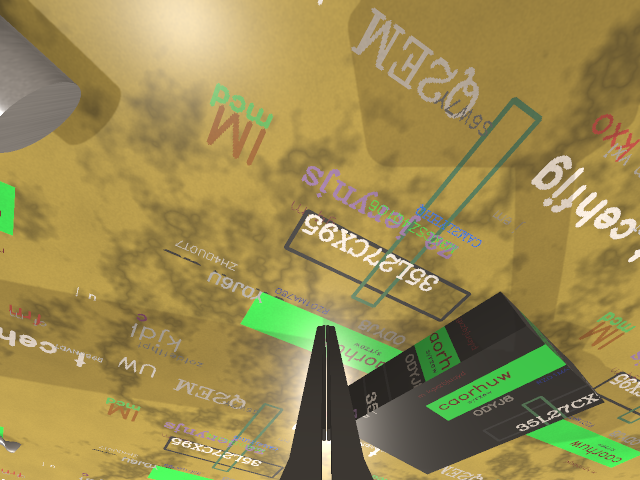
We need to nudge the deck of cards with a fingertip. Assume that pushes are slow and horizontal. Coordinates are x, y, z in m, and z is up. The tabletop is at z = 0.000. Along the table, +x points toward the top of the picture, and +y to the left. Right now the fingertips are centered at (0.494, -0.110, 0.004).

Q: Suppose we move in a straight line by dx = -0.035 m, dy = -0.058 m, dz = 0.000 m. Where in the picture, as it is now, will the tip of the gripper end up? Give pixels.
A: (455, 387)

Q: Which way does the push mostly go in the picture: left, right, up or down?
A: right

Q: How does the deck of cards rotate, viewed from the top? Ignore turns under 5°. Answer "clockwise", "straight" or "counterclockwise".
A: straight
